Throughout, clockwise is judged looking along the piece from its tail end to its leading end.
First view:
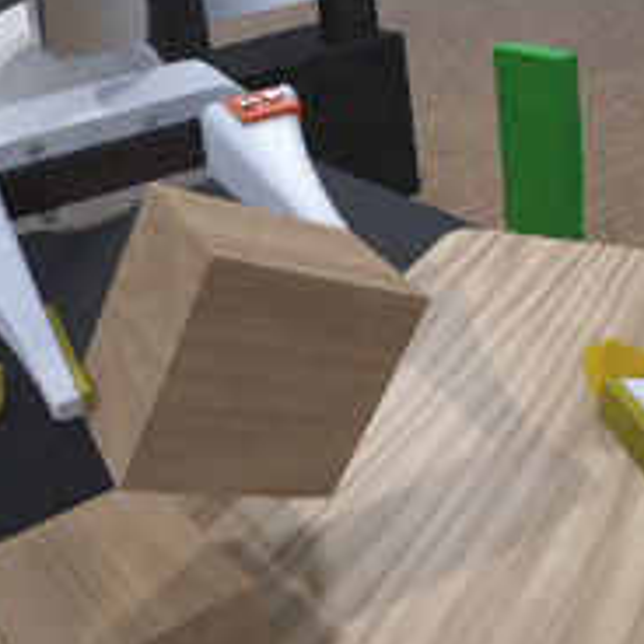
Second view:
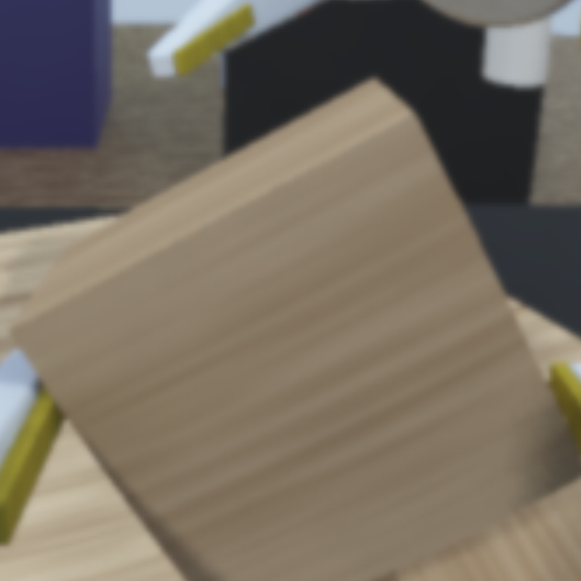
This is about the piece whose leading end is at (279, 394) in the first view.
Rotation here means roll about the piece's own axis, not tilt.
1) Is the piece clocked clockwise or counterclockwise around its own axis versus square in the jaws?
counterclockwise
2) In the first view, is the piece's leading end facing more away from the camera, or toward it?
toward
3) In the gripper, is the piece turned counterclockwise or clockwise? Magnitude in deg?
counterclockwise, 31°
